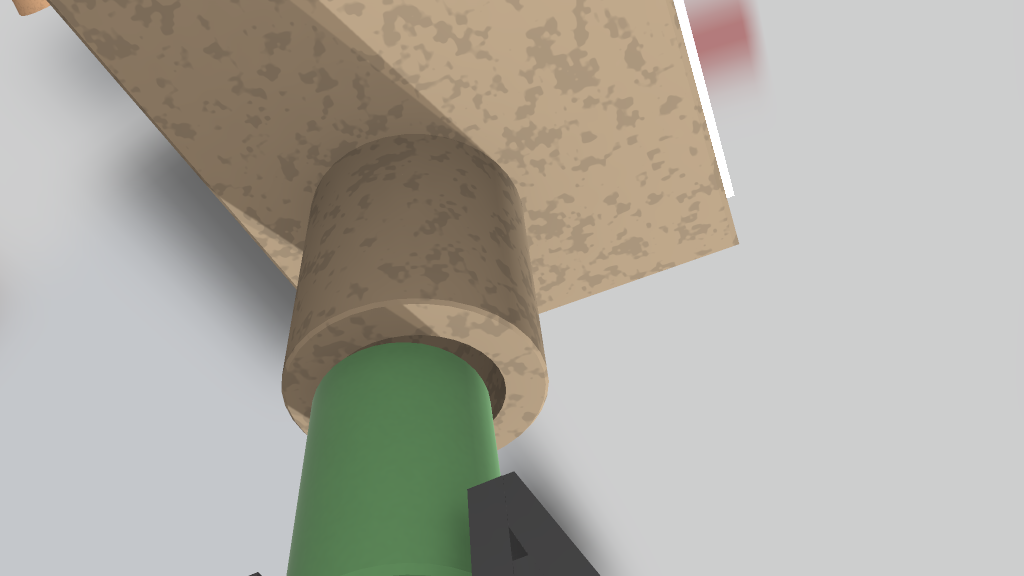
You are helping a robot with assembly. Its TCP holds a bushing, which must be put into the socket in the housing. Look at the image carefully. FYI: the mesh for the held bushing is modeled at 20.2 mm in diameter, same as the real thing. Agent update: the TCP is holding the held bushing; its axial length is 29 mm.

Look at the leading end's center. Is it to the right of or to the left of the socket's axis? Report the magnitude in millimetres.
2 mm left

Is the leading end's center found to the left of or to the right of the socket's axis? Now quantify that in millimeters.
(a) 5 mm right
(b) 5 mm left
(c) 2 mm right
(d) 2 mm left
d

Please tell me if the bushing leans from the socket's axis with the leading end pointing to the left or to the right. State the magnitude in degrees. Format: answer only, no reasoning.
1° left

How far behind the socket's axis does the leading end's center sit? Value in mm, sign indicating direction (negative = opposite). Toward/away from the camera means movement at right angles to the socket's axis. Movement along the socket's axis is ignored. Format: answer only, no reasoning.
1

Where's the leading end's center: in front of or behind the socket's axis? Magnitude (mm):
1 mm behind

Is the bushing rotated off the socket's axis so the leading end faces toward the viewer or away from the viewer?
Away

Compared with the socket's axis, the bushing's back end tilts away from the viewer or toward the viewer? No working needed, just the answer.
Toward

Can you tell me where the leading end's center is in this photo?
(402, 413)

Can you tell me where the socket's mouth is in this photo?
(417, 396)

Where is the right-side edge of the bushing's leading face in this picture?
(490, 412)

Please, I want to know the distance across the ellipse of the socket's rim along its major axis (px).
178

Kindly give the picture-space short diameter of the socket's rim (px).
113

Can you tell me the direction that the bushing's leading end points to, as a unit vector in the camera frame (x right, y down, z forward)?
[-0.12, -0.55, 0.83]

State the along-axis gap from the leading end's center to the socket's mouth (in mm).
2

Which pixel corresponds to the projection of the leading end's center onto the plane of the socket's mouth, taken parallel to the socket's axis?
(402, 399)
